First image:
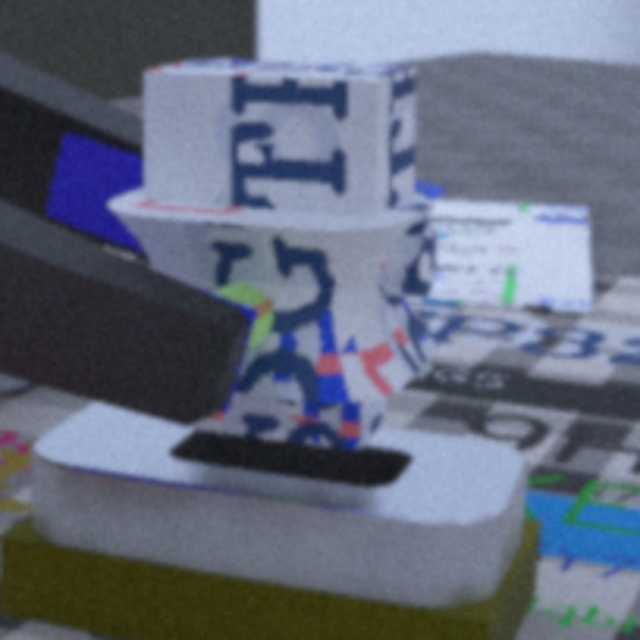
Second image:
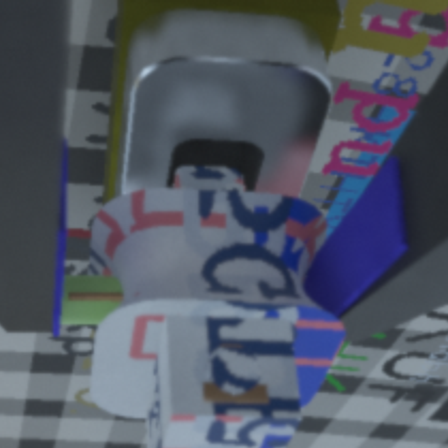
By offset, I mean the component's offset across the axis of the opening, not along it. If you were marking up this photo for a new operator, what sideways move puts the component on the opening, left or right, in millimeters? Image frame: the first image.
Right, 2 mm
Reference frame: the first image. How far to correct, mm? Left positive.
-2 mm
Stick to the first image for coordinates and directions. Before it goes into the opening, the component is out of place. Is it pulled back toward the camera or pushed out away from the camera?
Pulled back
